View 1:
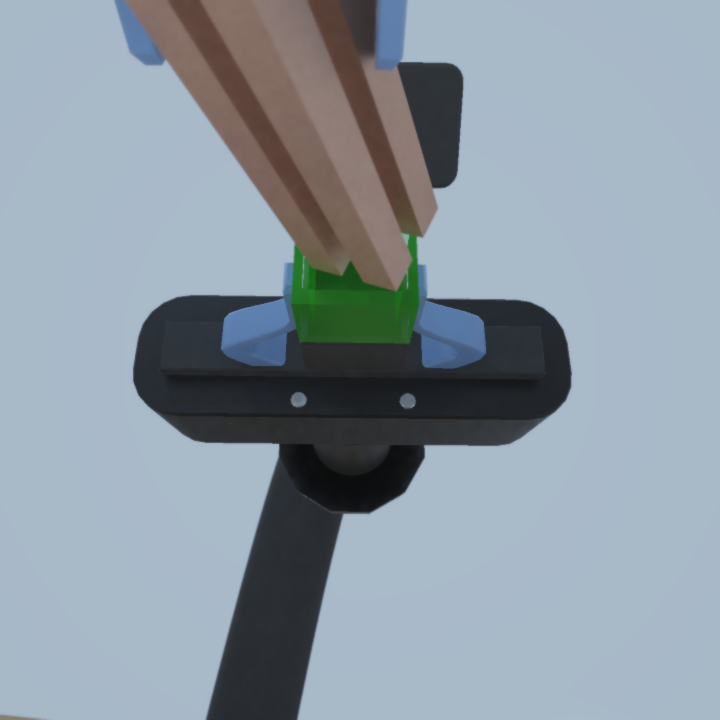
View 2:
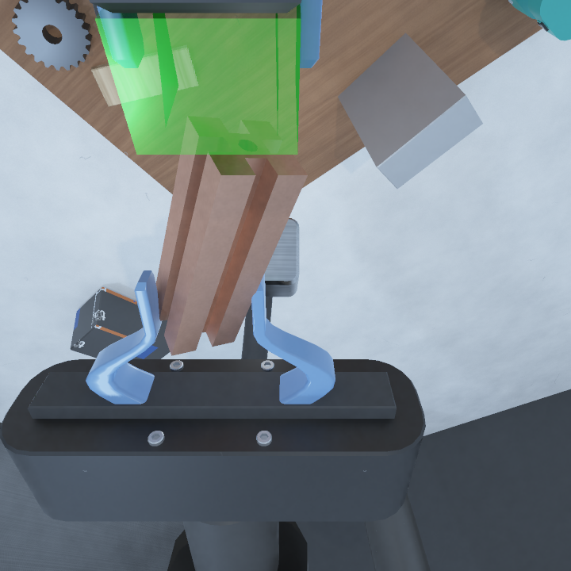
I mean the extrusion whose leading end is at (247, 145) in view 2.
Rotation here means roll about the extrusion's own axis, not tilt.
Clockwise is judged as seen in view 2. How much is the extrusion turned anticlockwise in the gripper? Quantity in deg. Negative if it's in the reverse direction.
27

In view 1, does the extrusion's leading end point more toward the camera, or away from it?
away

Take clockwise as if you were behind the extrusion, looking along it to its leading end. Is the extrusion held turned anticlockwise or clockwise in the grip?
clockwise

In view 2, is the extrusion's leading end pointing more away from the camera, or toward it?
toward

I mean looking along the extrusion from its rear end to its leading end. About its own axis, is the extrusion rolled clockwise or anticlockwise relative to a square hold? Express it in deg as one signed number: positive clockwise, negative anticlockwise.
27
